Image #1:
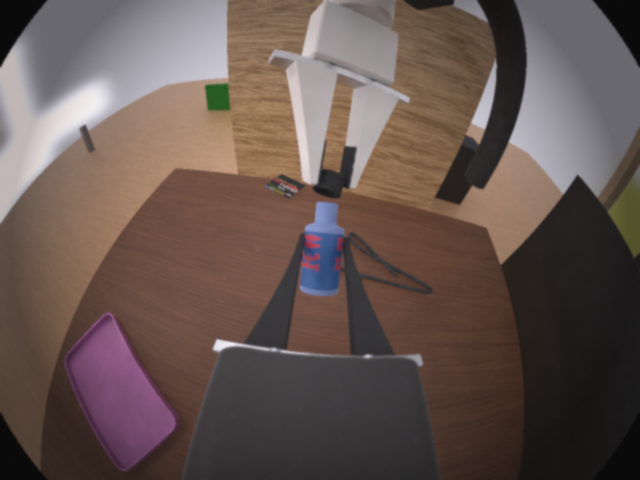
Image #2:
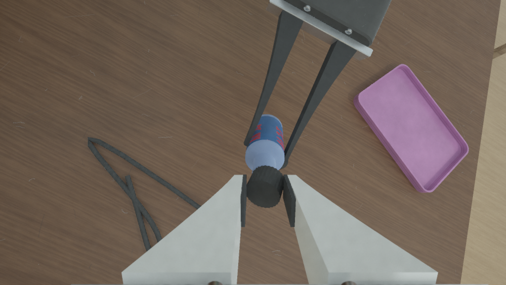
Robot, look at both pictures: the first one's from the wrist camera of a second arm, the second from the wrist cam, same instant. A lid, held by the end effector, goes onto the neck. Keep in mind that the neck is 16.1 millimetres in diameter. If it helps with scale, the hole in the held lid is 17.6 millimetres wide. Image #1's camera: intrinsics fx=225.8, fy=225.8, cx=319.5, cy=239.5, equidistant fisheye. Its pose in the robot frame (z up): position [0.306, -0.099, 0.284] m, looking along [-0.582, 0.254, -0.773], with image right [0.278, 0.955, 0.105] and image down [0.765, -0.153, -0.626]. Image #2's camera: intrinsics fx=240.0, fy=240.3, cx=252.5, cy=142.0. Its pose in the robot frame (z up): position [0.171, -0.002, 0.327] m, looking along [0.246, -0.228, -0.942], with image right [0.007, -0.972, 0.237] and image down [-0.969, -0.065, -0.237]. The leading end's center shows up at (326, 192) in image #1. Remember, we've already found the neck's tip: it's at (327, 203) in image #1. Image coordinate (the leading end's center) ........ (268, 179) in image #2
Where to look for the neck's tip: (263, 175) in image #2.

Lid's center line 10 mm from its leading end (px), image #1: (330, 180)
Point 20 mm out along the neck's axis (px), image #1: (329, 177)
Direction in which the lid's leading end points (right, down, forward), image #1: [-0.29, 0.95, -0.08]
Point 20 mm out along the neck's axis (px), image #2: (262, 196)
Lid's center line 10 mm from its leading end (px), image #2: (264, 189)
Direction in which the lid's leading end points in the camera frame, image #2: [0.30, -0.51, 0.80]
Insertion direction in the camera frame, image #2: [0.07, -0.51, 0.85]
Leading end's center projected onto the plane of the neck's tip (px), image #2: (268, 172)
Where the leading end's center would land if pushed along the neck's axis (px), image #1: (325, 202)
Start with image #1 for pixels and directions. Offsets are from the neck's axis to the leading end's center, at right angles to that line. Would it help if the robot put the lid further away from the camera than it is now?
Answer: Yes
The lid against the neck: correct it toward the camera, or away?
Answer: away
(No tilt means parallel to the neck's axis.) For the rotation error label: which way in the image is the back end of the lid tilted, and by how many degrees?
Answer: Right, 11°
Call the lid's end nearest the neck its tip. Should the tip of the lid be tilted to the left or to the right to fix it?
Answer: The tip should be tilted to the right.
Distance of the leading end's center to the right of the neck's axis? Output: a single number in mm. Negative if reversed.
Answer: -1.6
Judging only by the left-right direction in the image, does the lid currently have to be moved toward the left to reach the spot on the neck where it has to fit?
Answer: No
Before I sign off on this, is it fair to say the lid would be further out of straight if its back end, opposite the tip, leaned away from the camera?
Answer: Yes
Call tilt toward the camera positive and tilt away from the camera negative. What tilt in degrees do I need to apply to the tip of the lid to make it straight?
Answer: -7°
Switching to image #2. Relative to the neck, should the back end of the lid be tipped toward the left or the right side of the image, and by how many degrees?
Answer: Toward the right side, 14 degrees
